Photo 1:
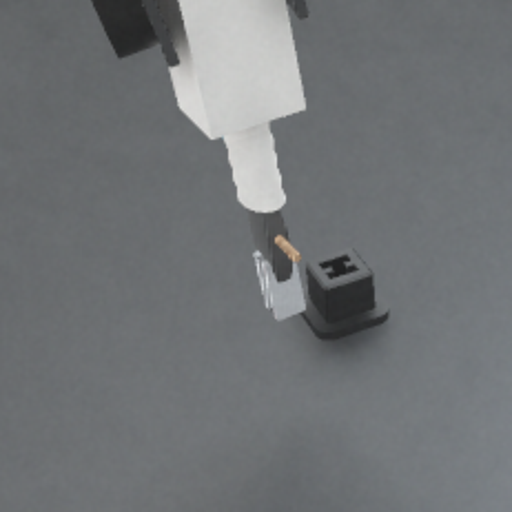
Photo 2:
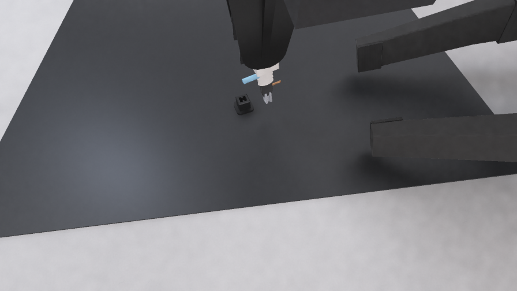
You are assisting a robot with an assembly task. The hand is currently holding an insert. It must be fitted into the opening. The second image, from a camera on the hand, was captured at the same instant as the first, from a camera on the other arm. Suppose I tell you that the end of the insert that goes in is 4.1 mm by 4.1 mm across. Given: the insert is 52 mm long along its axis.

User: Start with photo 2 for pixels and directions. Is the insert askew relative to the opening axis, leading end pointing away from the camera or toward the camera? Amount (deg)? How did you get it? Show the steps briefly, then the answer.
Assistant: Leading end at (267, 100)
20 mm back along its center line: (265, 78)
If it were straight, that would be at (267, 75)
The difference has a component of 1.9 px toward the camera
At about 1.24 px/mm, that's 1.9 / 1.24 = 1.5 mm
Its rear end leans asin(1.5 / 20) = 4° that way, so its leading end points away from the camera
=> Away, 4°
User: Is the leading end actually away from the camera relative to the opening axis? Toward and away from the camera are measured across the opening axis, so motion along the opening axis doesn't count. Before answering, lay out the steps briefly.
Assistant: Photo 2: leading end at (267, 100), opening at (242, 98)
Photo 1: leading end at (286, 308), opening at (338, 266)
Let g be the gap along the axis, d the offset away from photo 2's camera, and s the offset to the right in photo 2
s ≈ 16.0 mm
In photo 2 it looks -2.8 mm out along the axis: 0.69 g + 0.72 d - 0.05 s = -2.8
In photo 1 it looks -7.4 mm across the axis (right is positive): 1.0 d + 0.05 s = -7.4
Solving: g = 5.7 mm, d = -8.2 mm
=> No
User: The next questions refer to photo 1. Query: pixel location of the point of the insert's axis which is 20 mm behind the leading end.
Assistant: (256, 177)
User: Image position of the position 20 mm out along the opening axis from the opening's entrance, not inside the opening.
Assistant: (327, 149)
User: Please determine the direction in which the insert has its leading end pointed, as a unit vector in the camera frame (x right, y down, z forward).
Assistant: [0.12, 0.88, 0.47]
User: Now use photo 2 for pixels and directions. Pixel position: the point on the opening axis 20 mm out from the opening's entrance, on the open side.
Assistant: (239, 75)
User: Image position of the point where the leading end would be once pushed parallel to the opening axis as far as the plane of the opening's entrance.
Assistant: (267, 106)
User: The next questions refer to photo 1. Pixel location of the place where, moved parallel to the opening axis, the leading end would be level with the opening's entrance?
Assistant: (290, 341)
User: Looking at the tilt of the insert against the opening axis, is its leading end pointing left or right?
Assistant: Right
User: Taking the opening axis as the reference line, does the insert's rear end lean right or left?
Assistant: Left
